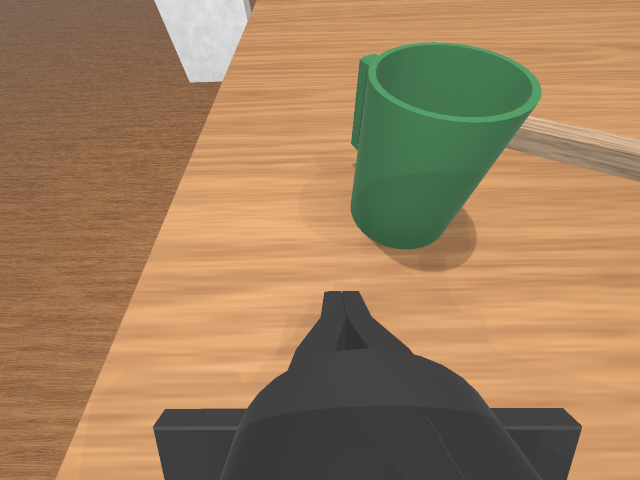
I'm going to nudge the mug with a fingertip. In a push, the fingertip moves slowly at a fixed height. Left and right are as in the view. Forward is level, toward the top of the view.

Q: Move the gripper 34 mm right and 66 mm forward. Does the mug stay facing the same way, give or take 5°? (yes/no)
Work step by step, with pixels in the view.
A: The push goes from (341, 307) to (384, 216).
In the view, it goes mostly up.
The center of mass is at (408, 161). Projected to the push's height, it's at (396, 192).
The push's line passes through the center of mass.
Pushing up, through the center of mass, slides it with almost no turn.
Answer: yes
